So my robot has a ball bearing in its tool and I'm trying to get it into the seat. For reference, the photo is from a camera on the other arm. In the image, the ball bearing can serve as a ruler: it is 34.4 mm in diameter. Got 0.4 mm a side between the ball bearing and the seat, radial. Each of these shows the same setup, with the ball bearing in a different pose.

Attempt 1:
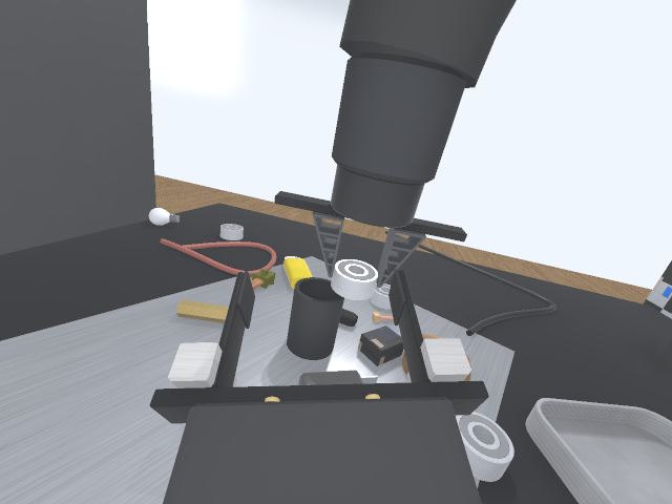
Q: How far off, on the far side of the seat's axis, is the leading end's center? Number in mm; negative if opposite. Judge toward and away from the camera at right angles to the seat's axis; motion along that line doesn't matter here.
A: -1
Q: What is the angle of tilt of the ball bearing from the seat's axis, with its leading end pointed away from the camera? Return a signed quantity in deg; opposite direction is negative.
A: 6
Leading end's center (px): (352, 287)
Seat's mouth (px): (320, 288)
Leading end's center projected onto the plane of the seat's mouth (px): (350, 295)
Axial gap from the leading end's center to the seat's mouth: 8 mm

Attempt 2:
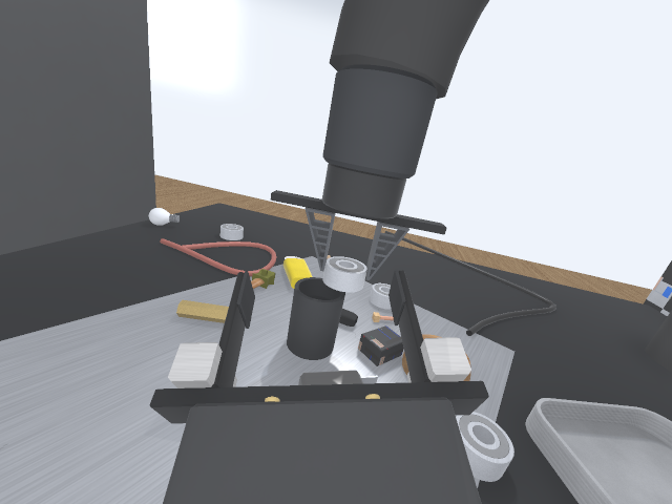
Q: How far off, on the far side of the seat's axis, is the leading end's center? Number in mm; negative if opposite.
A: 11
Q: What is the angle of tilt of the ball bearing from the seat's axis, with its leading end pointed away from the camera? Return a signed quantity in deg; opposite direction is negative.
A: 0
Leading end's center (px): (343, 282)
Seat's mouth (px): (320, 288)
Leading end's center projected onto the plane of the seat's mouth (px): (342, 287)
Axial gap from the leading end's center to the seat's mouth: 5 mm

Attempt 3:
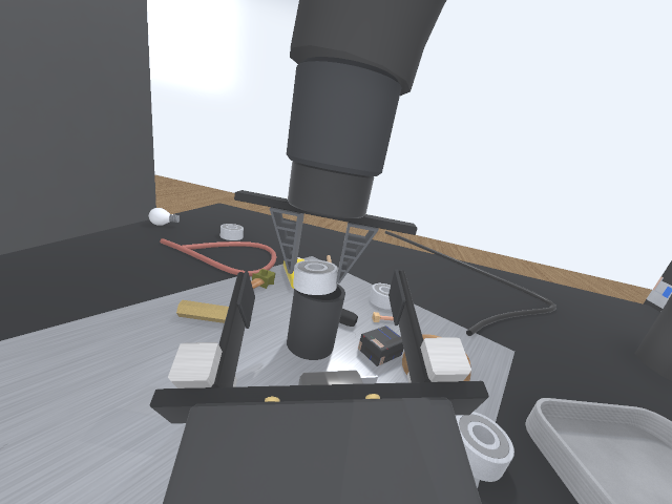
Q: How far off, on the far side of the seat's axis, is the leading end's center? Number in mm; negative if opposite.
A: -1
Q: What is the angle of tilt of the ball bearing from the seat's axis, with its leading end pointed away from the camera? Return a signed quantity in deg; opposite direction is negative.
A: -3
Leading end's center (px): (315, 285)
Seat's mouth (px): (320, 288)
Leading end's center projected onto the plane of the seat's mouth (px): (314, 288)
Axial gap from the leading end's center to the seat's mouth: 2 mm

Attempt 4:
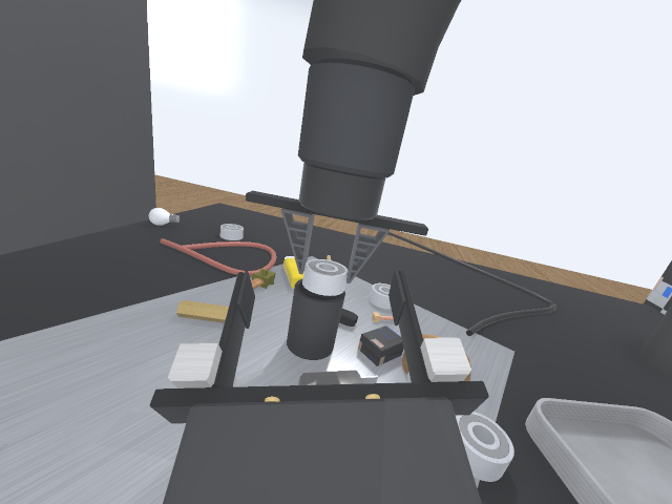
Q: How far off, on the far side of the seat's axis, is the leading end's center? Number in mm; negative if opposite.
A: 1
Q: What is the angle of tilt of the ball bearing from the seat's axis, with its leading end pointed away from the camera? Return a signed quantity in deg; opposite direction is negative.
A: -2
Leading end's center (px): (323, 285)
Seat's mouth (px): (320, 288)
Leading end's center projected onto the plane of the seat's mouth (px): (322, 288)
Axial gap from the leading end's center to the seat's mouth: 3 mm

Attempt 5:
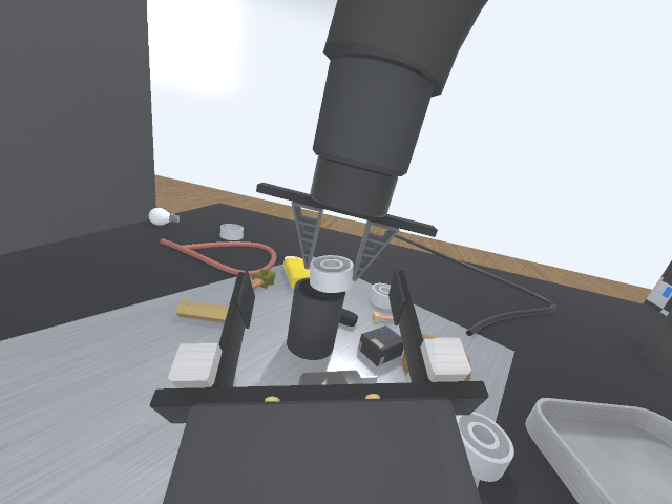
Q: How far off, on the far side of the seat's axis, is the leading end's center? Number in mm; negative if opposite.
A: 2
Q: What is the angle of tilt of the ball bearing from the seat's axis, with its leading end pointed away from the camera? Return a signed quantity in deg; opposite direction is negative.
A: 3
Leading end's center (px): (331, 282)
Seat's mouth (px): (320, 288)
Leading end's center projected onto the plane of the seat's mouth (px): (329, 289)
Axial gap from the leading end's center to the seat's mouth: 7 mm

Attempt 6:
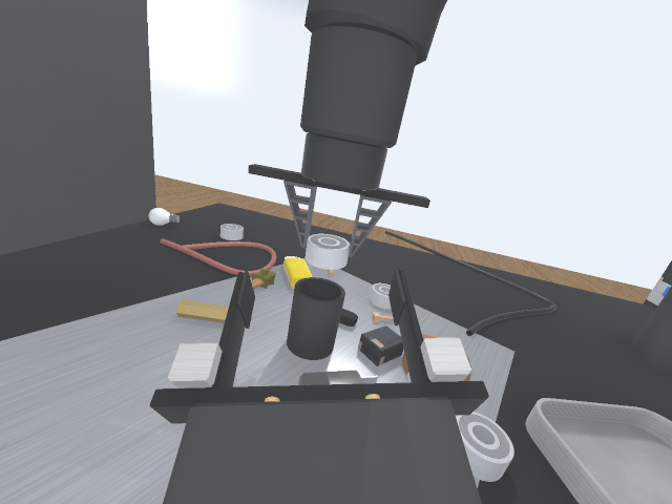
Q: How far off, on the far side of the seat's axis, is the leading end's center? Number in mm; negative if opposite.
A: 11
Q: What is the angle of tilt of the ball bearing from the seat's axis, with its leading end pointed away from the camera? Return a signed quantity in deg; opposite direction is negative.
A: 3
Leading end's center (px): (326, 259)
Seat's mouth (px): (320, 288)
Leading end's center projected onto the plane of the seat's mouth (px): (321, 283)
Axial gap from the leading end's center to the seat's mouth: 22 mm

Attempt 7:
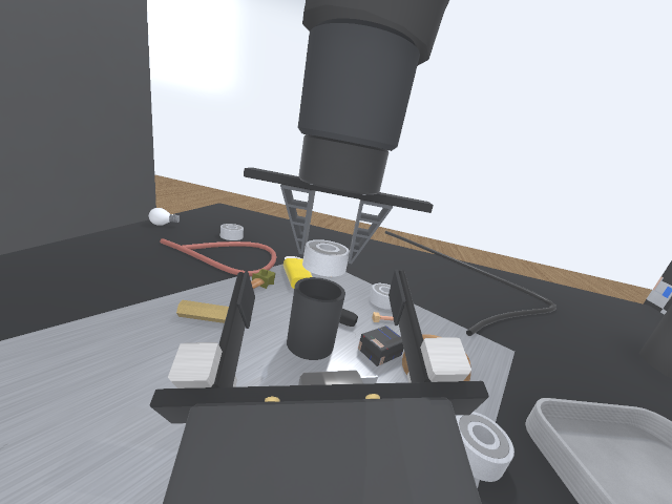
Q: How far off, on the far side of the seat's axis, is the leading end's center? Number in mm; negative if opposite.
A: 0
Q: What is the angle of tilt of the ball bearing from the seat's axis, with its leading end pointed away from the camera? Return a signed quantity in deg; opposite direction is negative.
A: 0
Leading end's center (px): (324, 266)
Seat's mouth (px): (320, 288)
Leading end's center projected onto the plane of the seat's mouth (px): (320, 288)
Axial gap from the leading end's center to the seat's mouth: 20 mm
